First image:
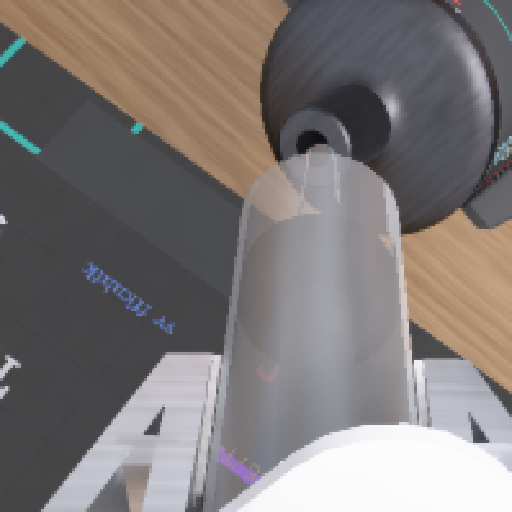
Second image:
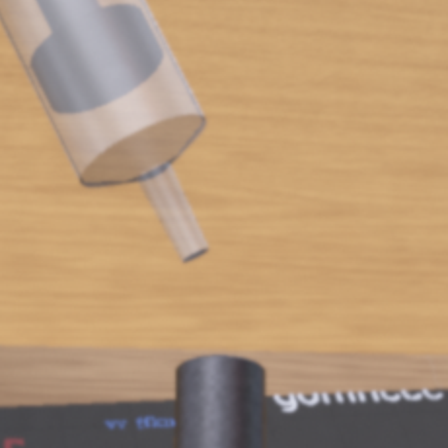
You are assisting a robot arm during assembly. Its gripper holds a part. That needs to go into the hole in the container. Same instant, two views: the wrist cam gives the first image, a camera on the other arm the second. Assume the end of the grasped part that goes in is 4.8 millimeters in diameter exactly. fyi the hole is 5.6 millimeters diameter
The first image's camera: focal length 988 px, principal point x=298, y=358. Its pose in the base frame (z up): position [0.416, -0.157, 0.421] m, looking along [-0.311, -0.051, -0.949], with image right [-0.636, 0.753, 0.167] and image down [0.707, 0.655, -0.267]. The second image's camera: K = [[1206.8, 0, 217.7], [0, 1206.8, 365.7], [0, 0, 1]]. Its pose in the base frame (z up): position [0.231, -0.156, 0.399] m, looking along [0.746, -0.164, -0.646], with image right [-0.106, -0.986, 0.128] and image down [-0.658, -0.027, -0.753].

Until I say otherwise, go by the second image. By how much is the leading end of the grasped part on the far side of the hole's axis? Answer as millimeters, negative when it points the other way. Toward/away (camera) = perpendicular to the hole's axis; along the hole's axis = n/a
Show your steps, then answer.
The second image: leading end at x=195, y=255, hole at x=220, y=368
The first image: leading end at x=321, y=157, hole at x=313, y=148
Let g be the gap along the axis, d the offset away from the second image's camera, and s the offset to the right in the second image
s ≈ -3.5 mm
In the second image it looks 14.5 mm out along the axis: 0.95 g - 0.32 d = 14.5
In the first image it looks -0.3 mm out along the axis: 0.56 g + 0.81 d + 0.19 s = -0.3
Solving: g = 12.5 mm, d = -8.2 mm
Answer: -8.2
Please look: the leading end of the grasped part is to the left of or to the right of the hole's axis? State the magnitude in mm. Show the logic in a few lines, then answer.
Leading end at x=195, y=255, hole at x=220, y=368
Gap along the axis ≈ 12.5 mm
Pushed straight in, it lands at x=193, y=346
Its miss has a component of 27.1 px to the left
Scale that way ≈ 7.78 px/mm
Offset = 27.1 / 7.78 = 3.5 mm
Answer: 3.5 mm left
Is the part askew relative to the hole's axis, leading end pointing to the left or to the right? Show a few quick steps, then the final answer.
Leading end at x=195, y=255
30 mm back along its center line: x=94, y=55
If it were straight, that would be at x=200, y=54
The difference has a component of 103.0 px to the left
At about 7.46 px/mm, that's 103.0 / 7.46 = 13.8 mm
Its back end leans asin(13.8 / 30) = 27° that way, so its leading end points to the right
Answer: right
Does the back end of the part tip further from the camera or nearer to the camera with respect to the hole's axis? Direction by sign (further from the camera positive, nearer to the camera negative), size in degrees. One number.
-12
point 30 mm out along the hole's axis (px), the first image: x=192, y=221
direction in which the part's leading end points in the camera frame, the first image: [0.03, -0.65, 0.76]
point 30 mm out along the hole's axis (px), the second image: x=223, y=165
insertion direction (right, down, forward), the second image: [-0.01, 0.95, -0.33]
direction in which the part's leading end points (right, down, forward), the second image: [0.45, 0.89, -0.11]
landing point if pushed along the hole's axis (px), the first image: x=364, y=130
